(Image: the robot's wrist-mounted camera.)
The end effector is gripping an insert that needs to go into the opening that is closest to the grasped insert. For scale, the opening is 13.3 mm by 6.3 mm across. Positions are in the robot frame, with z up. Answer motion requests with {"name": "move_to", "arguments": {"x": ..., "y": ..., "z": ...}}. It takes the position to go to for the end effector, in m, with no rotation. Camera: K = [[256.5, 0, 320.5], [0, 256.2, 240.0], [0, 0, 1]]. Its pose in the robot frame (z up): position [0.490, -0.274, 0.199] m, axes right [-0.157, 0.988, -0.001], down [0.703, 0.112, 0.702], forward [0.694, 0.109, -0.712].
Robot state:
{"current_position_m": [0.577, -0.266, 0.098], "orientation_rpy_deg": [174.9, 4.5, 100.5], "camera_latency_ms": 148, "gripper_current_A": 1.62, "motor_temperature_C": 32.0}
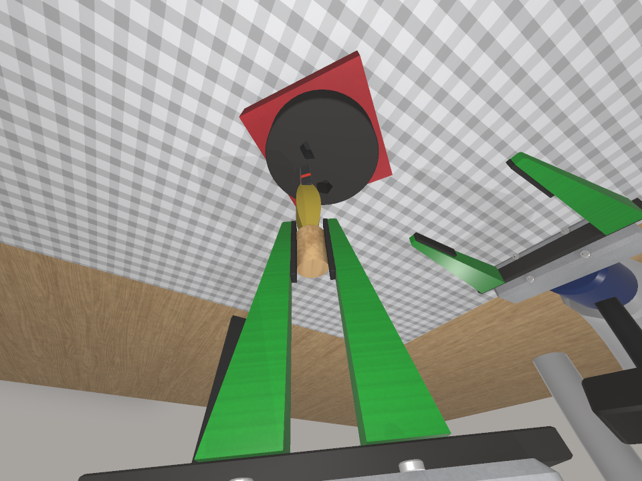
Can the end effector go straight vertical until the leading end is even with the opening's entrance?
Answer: {"name": "move_to", "arguments": {"x": 0.577, "y": -0.266, "z": 0.081}}
